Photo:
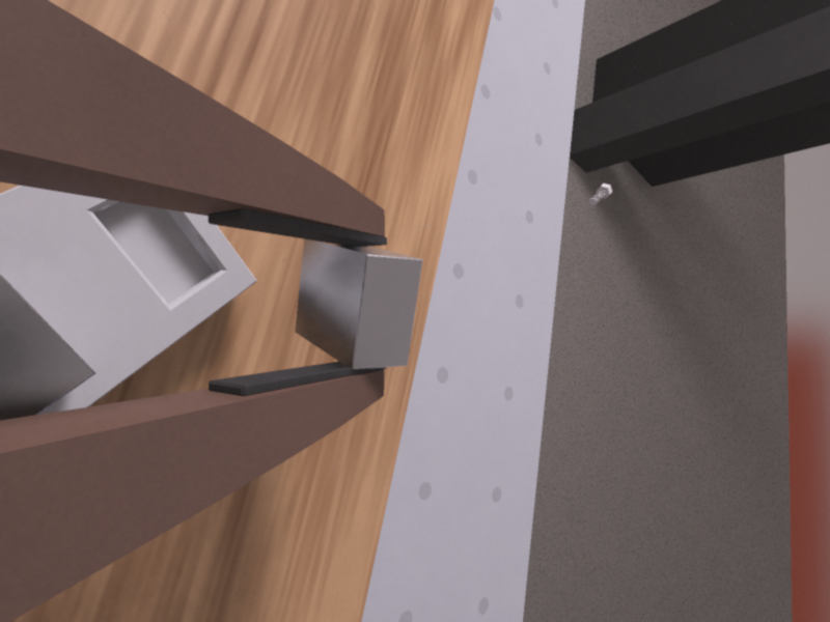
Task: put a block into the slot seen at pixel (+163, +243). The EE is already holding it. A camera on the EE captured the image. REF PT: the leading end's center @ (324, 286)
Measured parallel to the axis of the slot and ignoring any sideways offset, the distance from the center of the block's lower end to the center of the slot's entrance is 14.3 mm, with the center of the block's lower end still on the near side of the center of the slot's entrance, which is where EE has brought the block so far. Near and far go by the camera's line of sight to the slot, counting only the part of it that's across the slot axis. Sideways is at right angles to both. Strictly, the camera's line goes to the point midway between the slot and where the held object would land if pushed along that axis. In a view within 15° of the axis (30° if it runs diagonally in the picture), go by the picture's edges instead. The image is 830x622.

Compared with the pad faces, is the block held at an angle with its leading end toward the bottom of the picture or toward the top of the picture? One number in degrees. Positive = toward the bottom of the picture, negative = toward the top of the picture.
-12
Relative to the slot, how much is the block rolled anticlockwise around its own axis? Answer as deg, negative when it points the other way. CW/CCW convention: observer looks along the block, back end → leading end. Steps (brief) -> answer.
Across its leading end, its midline runs from (320, 331) to (330, 240)
Matched to the slot, that would run from (345, 322) to (302, 246)
So it's rolled about 37° clockwise
=> -37
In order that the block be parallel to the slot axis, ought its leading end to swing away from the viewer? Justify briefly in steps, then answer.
Leading end at (324, 286)
30 mm back along its center line: (382, 311)
If it were straight, that would be at (394, 273)
The difference has a component of 18.5 px toward the viewer
At about 3.38 px/mm, that's 18.5 / 3.38 = 5.5 mm
Its back end leans asin(5.5 / 30) = 11° that way, so its leading end points away from the viewer
=> no
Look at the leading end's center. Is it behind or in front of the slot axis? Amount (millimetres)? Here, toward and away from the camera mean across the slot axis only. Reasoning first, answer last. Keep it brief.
Leading end at (324, 286), slot at (163, 243)
Gap along the axis ≈ 14.3 mm
Pushed straight in, it lands at (299, 291)
Its miss has a component of 109.3 px away from the viewer
Scale that way ≈ 3.5 px/mm
Offset = 109.3 / 3.5 = 31.2 mm
=> 31.2 mm behind
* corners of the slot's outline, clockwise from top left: (93, 211), (155, 180), (222, 269), (170, 305)
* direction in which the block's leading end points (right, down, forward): [-0.59, -0.23, 0.77]
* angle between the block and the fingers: 70°
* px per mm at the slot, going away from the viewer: 4.2
